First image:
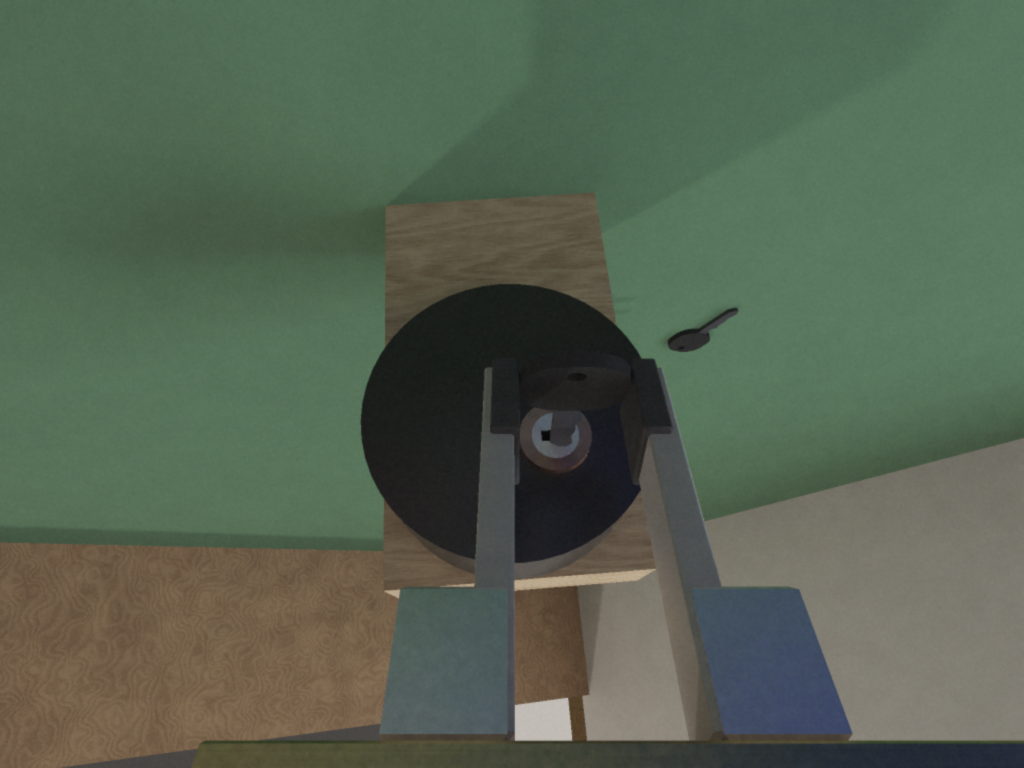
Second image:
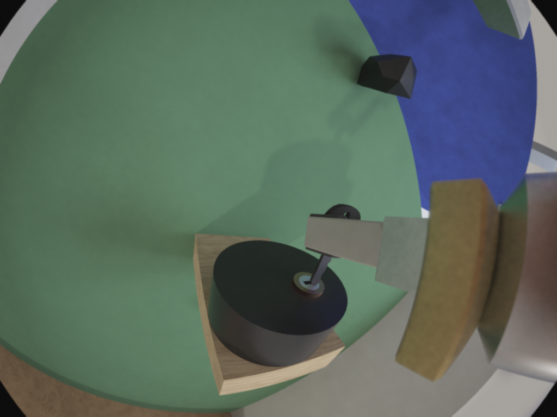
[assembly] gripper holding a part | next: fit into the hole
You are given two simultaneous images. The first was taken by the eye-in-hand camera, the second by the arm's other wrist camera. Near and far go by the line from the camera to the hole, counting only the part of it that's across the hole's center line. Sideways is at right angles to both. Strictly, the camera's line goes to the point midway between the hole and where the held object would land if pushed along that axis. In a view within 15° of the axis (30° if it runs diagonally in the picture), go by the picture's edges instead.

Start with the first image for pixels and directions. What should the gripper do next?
Twist the part 4 degrees counterclockwise, as seen from its tail end. Shift the part 2 mm left and 2 mm away from the camera. Then slide it straight in.
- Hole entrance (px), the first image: (555,435)
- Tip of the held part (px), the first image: (562,442)
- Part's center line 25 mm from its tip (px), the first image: (569,408)
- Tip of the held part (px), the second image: (313,284)
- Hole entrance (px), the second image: (309,282)
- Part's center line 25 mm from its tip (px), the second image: (329,249)
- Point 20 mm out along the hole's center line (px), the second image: (322,255)
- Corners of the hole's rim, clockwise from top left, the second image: (302,281), (313,280), (315,283), (305,284)
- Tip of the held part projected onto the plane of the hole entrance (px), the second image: (313,284)
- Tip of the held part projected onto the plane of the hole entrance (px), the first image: (562,442)

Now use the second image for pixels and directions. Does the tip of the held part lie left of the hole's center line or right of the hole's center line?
Right

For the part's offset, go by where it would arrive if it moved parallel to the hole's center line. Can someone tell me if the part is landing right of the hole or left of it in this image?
It's landing right of it.
